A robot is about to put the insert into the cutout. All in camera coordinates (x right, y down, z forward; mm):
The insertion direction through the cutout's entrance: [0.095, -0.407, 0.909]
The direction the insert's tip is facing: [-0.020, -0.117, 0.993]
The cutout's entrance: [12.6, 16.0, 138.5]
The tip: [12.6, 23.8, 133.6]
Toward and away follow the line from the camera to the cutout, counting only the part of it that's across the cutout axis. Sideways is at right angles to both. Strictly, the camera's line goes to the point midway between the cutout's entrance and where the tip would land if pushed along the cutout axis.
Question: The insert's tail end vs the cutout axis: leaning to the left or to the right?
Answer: Right
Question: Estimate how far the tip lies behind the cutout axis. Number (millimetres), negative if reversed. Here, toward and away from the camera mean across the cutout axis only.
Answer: 5.2
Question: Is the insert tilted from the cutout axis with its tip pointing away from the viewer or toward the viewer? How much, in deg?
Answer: Away, 17.3°
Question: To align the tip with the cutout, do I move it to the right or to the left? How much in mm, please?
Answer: Left, 0.6 mm
